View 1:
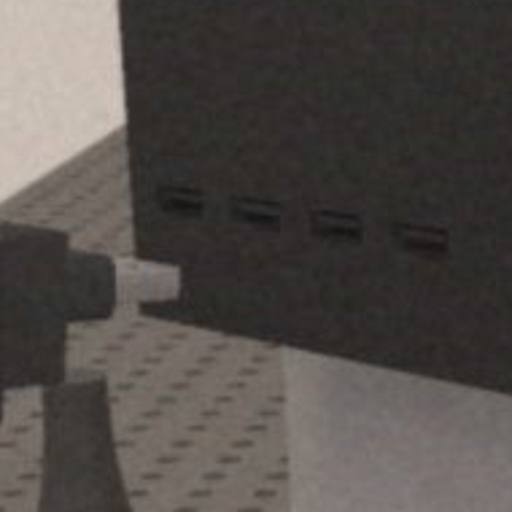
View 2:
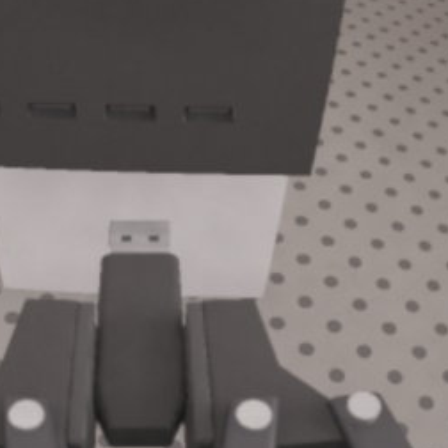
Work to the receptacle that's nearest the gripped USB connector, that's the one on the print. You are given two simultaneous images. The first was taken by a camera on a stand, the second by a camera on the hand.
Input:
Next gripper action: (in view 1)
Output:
Tilt the gripped USB connector's back end 6° toward the bottom of the picture and 4° further from the camera, pivoting on its leading end. Shift the gripped USB connector 1.8 mm toward the top of the picture and 3.9 mm further from the camera. Then guide it straight in.
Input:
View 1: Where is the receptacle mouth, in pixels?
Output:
[334, 228]
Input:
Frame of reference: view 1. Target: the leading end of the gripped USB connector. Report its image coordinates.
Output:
[153, 278]
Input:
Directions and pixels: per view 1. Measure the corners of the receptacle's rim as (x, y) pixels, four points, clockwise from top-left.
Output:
[307, 208], [360, 216], [361, 249], [308, 240]
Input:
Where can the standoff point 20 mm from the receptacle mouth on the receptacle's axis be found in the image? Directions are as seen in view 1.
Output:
[228, 250]
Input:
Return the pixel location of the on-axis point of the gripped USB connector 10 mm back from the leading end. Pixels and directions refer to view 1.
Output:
[97, 282]
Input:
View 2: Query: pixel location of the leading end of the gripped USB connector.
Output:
[140, 227]
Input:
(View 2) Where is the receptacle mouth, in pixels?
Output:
[129, 113]
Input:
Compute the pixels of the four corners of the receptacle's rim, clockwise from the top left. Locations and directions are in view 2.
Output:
[103, 104], [155, 105], [155, 121], [104, 120]
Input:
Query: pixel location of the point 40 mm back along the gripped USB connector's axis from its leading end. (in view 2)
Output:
[140, 390]
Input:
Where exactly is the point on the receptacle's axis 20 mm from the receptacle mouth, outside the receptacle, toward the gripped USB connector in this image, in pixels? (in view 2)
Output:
[124, 168]
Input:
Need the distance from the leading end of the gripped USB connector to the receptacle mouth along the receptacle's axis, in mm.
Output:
36.8 mm
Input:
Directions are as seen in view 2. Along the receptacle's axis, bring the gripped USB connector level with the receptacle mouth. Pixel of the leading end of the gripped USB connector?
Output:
[146, 116]
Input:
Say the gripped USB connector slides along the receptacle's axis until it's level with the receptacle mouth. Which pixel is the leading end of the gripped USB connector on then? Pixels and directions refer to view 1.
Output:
[352, 236]
